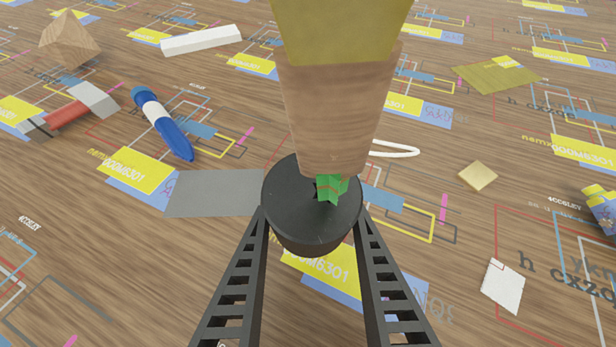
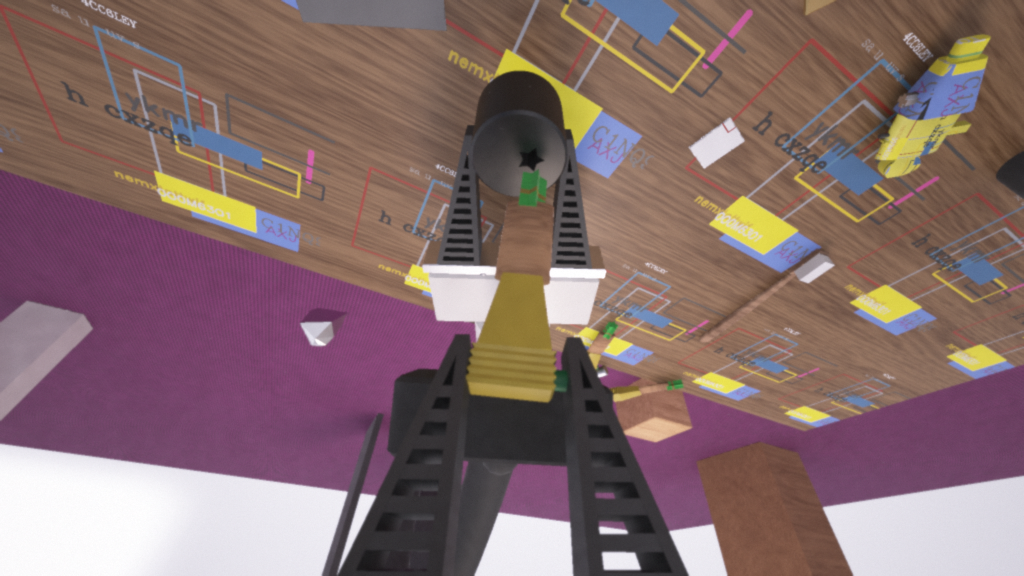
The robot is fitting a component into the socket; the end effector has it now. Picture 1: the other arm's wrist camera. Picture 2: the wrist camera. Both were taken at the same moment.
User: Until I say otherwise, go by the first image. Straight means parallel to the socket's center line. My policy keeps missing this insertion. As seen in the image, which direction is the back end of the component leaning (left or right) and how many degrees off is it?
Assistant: Left, 4 degrees
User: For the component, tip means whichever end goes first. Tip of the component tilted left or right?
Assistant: Right
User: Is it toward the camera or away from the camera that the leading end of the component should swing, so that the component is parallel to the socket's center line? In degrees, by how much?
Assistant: 2° toward
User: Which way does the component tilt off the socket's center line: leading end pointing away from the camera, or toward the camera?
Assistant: Away
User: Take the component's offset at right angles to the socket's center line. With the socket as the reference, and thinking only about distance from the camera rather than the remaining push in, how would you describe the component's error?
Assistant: Closer to the camera than the target
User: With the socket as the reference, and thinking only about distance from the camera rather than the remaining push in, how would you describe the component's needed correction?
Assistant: Further from the camera
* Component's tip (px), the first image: [330, 192]
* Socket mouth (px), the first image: [324, 190]
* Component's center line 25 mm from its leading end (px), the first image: [332, 150]
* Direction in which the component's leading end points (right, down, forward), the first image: [0.05, 0.46, 0.88]
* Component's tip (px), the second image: [533, 179]
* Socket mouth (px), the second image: [530, 159]
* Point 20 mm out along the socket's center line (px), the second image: [531, 192]
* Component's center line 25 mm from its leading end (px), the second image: [528, 224]
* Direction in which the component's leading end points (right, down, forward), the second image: [0.09, -0.81, 0.58]
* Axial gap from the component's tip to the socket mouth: 0.67 cm
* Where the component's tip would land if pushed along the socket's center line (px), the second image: [533, 168]
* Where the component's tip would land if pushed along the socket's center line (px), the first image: [328, 200]
